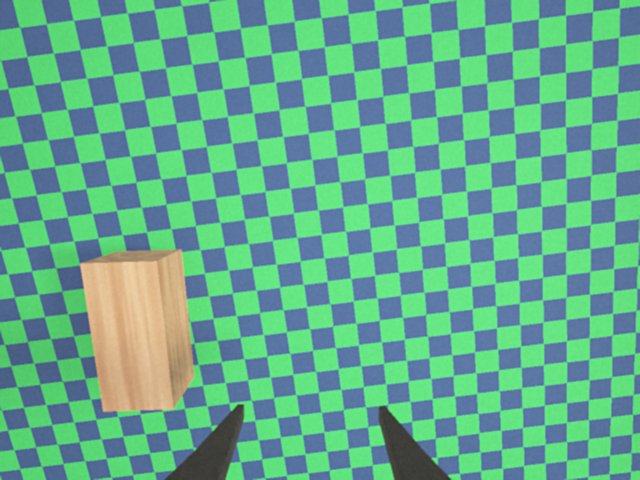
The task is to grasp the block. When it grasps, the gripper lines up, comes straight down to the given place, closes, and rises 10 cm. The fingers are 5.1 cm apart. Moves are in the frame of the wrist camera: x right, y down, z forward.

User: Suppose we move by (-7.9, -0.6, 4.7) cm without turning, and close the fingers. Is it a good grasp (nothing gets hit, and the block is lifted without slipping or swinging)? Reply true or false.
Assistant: true
